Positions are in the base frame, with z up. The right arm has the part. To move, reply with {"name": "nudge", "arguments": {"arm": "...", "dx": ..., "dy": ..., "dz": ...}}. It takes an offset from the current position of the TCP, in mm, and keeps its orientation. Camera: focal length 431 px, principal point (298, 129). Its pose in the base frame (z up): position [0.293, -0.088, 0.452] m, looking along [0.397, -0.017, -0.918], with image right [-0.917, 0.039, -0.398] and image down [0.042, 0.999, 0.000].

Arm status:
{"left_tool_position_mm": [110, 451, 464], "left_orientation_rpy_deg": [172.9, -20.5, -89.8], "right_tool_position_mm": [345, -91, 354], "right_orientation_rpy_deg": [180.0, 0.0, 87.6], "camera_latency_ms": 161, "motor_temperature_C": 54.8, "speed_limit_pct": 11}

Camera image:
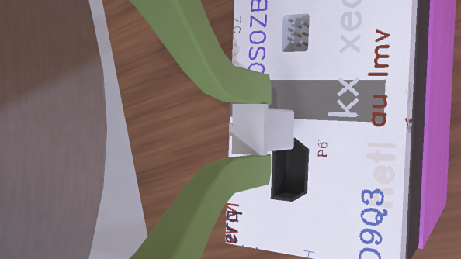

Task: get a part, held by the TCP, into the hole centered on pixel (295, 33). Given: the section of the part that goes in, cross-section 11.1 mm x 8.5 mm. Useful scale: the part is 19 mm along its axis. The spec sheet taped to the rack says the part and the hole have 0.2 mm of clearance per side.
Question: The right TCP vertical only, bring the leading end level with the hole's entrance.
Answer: {"name": "nudge", "arguments": {"arm": "right", "dx": 0, "dy": 0, "dz": -9}}

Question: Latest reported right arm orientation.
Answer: [180.0, 0.0, 87.6]

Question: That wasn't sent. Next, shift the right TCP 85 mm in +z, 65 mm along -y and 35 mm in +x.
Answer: {"name": "nudge", "arguments": {"arm": "right", "dx": 35, "dy": -65, "dz": 85}}
